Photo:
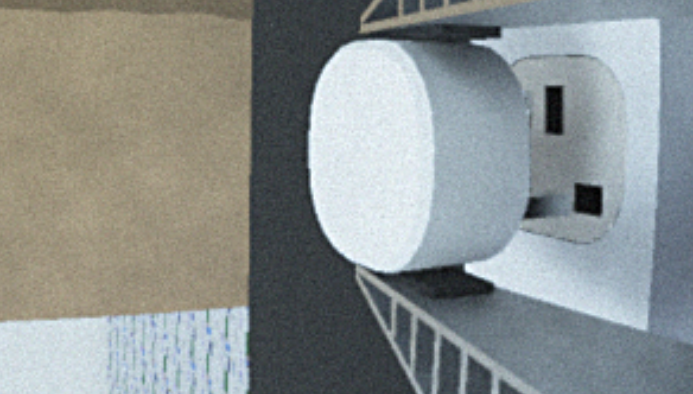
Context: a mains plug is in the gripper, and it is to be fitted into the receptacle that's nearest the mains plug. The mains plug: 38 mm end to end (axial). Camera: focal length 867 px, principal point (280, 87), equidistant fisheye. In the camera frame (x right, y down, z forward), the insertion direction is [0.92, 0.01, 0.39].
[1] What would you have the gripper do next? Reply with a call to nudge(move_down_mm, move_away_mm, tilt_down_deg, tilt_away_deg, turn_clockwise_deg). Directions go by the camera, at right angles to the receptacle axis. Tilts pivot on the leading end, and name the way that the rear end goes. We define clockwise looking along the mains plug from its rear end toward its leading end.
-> nudge(0.0, 0.3, 0, 0, 0)
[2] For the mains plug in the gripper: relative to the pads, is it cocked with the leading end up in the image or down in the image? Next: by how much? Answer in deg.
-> 0°
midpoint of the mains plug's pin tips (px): (526, 148)
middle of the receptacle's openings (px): (553, 147)
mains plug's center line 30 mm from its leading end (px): (397, 153)
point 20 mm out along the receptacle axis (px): (474, 149)
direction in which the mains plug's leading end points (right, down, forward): [0.92, 0.01, 0.39]
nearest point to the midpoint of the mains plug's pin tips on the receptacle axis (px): (525, 148)
